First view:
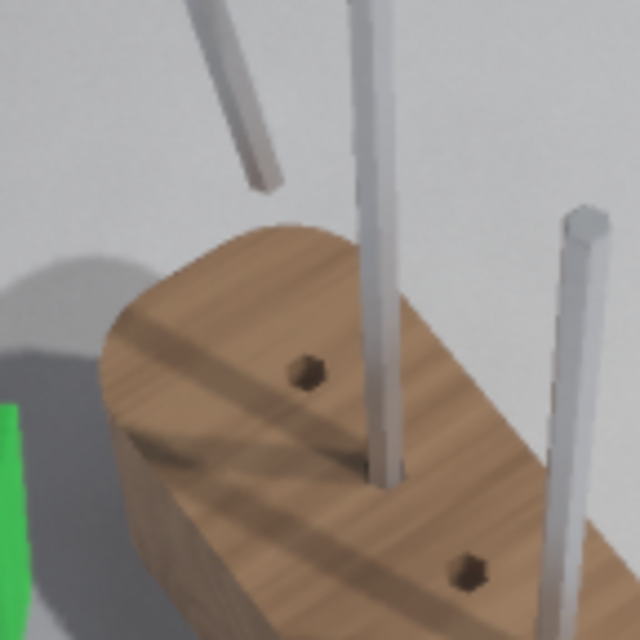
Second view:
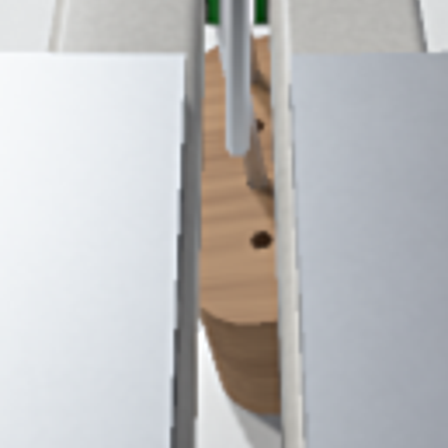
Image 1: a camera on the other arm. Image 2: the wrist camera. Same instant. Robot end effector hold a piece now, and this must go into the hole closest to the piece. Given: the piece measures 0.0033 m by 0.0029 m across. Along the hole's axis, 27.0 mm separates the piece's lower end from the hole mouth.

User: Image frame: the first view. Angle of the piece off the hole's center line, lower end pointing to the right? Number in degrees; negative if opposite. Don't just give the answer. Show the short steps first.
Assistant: Lower end at (267, 177)
20 mm back along its center line: (226, 56)
If it were straight, that would be at (254, 34)
The difference has a component of 30.1 px to the left
At about 13.32 px/mm, that's 30.1 / 13.32 = 2.3 mm
Its tail end leans asin(2.3 / 20) = 7° that way, so its lower end points to the right
Final answer: +7
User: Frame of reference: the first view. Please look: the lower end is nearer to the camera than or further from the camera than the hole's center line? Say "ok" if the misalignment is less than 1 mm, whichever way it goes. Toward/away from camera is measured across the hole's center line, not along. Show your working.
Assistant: The first view: lower end at (267, 177), hole at (306, 373)
The second view: lower end at (237, 148), hole at (261, 240)
Let g be the gap along the axis, d the offset away from the first view's camera, and s the offset to the right in the first view
s ≈ -1.9 mm
In the first view it looks 16.0 mm out along the axis: 0.48 g + 0.87 d + 0.01 s = 16.0
In the second view it looks 13.2 mm out along the axis: 0.6 g - 0.64 d + 0.48 s = 13.2
Solving: g = 27.2 mm, d = 3.4 mm
Final answer: further
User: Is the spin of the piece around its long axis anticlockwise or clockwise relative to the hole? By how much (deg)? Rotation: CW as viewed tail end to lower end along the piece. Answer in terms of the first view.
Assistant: Can't tell exactly from this view: somewhere between 18 degrees clockwise and 13 degrees anticlockwise. A closer look or another angle would help.
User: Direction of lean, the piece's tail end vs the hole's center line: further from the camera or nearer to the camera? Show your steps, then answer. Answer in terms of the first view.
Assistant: If it were straight, the piece would be seen about 33° from end-on
It's seen about 29° from end-on
Its tail end leans 33 - 29 = 4° nearer to the camera, so its lower end points further from the camera
Final answer: nearer
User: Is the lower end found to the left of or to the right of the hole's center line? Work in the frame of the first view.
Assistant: left
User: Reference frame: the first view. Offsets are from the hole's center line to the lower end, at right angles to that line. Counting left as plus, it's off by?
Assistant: 1.9 mm
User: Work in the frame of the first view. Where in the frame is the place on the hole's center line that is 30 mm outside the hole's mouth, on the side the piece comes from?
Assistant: (292, 190)
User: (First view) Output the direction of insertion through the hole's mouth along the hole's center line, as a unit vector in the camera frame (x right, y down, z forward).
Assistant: [0.01, 0.45, 0.89]
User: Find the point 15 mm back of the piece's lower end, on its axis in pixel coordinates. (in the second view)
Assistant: (237, 72)
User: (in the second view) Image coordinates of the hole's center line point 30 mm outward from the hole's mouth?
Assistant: (234, 113)
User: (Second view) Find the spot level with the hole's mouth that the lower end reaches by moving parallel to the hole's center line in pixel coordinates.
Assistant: (262, 259)
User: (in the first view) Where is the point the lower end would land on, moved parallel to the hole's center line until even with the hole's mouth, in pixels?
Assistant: (282, 342)
